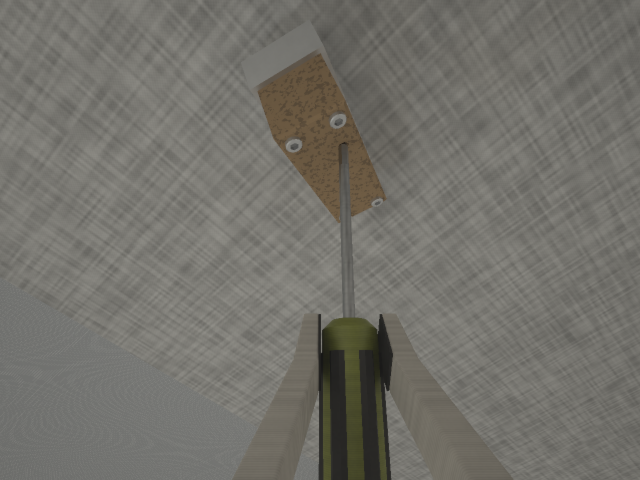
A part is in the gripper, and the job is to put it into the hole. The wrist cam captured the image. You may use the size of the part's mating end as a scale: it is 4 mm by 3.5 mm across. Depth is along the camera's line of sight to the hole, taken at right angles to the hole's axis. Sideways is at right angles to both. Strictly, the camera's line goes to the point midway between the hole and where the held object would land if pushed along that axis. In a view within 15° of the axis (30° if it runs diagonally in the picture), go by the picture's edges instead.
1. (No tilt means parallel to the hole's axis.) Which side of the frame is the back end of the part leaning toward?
Left
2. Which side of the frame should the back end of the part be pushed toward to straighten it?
Right
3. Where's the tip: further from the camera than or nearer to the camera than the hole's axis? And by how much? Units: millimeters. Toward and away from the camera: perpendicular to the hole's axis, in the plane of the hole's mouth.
nearer, 2.0 mm
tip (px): (343, 146)
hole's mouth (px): (343, 146)
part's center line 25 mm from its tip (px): (345, 199)
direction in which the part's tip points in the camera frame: [0.00, -0.91, 0.41]
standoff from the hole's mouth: 1.6 mm
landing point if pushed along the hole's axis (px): (341, 143)
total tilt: 18°
